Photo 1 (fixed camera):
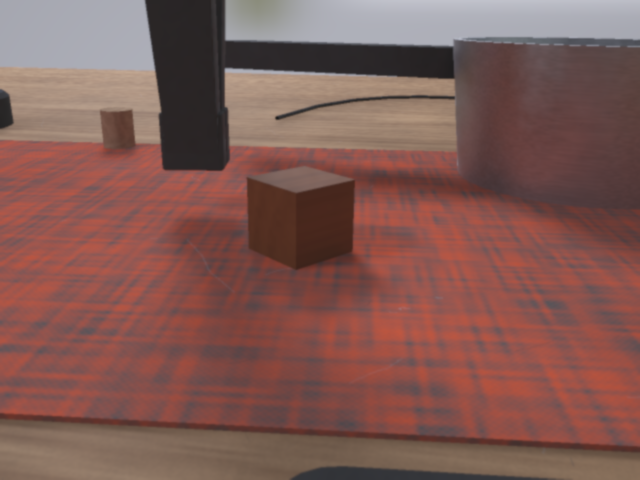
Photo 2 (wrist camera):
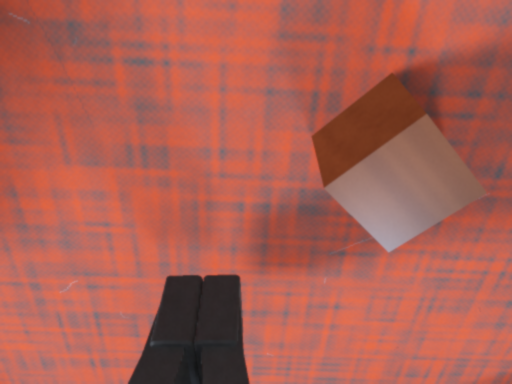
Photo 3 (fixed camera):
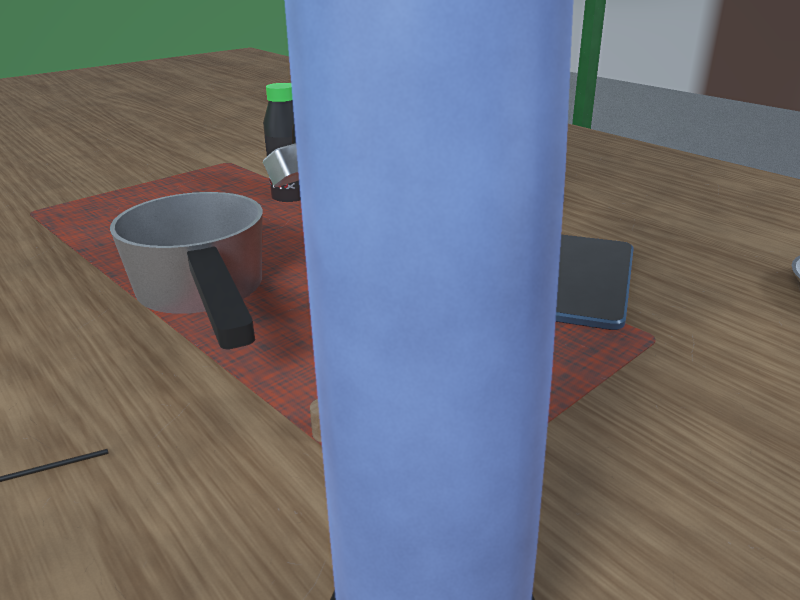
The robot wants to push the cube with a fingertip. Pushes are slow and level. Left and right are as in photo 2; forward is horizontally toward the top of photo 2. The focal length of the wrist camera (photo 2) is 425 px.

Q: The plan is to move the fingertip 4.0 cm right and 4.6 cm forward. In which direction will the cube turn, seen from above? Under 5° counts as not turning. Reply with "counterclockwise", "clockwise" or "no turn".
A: clockwise

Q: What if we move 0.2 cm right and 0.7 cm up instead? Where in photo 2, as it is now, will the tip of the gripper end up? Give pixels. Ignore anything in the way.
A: (210, 325)

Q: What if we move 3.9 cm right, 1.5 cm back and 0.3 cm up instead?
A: (351, 348)
